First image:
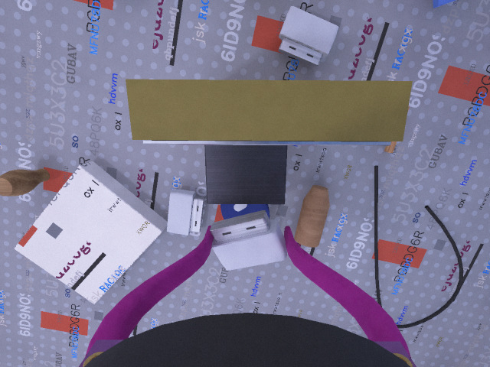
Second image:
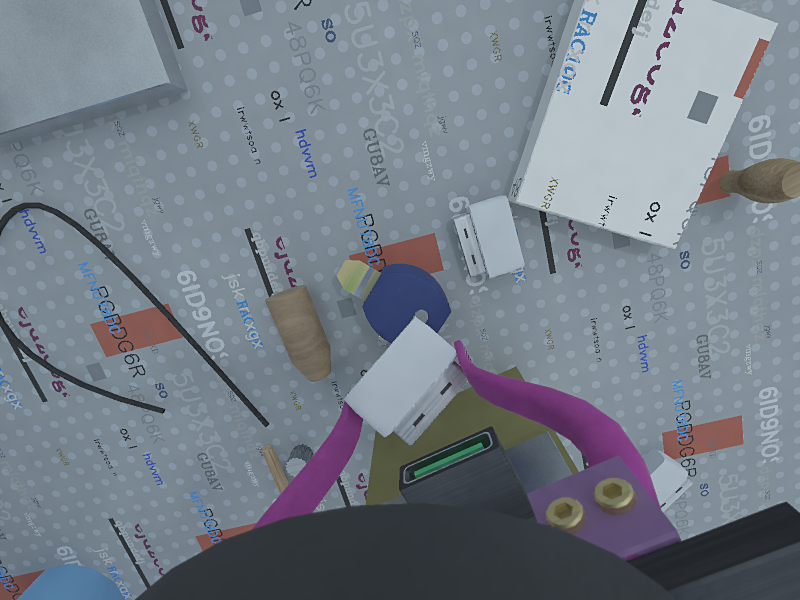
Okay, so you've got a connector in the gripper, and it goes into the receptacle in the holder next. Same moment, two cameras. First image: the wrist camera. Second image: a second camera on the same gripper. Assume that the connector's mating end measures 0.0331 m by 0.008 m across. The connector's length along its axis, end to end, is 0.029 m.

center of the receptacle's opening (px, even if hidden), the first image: (246, 199)
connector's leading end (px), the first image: (236, 220)
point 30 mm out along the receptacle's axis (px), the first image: (245, 252)
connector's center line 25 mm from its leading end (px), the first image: (253, 252)
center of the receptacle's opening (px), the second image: (446, 457)
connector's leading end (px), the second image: (440, 409)
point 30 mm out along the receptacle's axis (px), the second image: (407, 389)
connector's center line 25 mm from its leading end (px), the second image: (388, 364)
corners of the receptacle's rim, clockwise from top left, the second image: (405, 468), (487, 432), (491, 445), (405, 483)
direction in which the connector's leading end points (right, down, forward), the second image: [0.75, 0.66, -0.01]
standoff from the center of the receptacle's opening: 14.3 mm
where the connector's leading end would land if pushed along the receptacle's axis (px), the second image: (457, 440)
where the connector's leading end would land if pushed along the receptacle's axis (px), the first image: (236, 195)
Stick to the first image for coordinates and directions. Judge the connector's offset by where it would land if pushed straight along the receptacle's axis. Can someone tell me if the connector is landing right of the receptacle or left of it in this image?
It's landing left of it.
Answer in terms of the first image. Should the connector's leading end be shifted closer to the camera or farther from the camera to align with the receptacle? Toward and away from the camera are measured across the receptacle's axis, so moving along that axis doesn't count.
closer
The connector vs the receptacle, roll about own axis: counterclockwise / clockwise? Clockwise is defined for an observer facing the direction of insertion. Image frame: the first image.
counterclockwise
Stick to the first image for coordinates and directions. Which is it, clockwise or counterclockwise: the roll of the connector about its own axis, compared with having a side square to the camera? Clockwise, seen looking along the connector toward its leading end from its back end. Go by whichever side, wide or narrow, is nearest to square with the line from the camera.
counterclockwise
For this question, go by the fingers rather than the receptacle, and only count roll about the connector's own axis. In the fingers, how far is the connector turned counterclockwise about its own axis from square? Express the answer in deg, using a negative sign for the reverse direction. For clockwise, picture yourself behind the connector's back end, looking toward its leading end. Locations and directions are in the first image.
8.5
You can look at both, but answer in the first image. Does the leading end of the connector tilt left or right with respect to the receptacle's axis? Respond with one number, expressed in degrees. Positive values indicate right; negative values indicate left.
-22.6
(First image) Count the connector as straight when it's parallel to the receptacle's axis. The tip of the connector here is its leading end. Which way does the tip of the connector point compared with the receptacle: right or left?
Left
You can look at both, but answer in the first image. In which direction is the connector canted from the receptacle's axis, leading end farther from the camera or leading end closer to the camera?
closer
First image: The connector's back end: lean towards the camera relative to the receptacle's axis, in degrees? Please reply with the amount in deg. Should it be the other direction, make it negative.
-10.9
